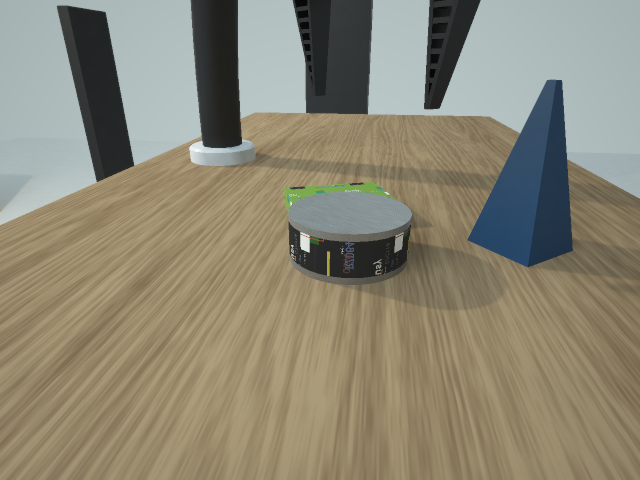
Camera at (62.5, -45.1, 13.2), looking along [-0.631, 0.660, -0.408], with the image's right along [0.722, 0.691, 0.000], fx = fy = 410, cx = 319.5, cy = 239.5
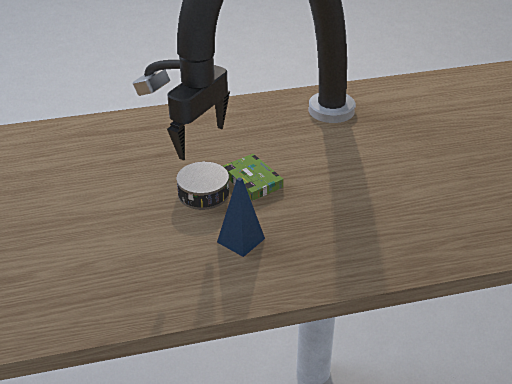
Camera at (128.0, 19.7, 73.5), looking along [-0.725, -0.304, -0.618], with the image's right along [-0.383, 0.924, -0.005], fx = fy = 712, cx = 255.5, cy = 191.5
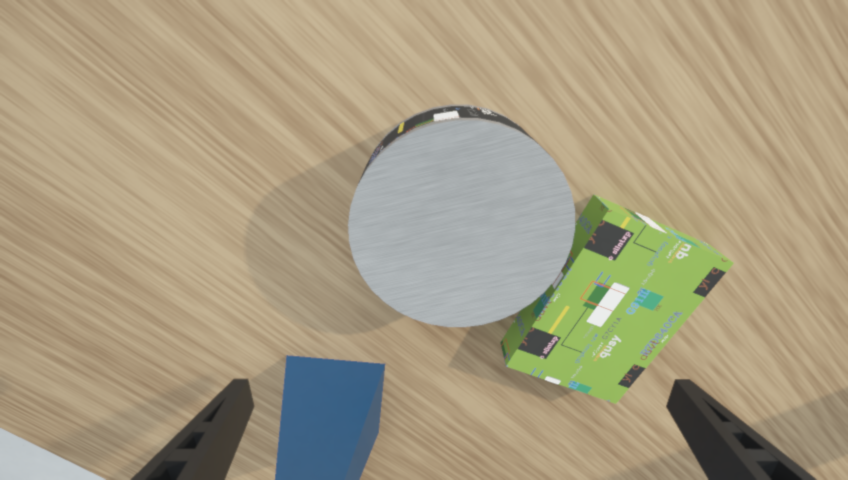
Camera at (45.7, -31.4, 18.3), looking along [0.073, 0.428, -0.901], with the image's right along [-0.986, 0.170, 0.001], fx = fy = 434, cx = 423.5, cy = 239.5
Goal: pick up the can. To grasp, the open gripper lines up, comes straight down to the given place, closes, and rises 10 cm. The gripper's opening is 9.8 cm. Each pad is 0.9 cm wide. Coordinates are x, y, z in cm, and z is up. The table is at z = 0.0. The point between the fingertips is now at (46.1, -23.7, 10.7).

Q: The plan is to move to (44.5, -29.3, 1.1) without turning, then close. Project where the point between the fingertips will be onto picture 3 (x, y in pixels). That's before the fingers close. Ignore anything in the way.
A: (463, 85)

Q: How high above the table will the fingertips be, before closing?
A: 1.1 cm

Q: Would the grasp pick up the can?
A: No

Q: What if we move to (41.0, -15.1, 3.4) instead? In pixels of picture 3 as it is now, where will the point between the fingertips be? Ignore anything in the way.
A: (582, 396)

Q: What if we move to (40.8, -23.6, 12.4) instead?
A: (742, 427)

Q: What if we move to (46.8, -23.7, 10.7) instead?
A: (430, 396)

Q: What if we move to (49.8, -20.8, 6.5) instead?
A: (359, 378)

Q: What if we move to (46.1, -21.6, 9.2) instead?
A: (466, 407)

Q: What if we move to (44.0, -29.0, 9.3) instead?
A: (523, 139)

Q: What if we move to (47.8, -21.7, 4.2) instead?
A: (412, 312)
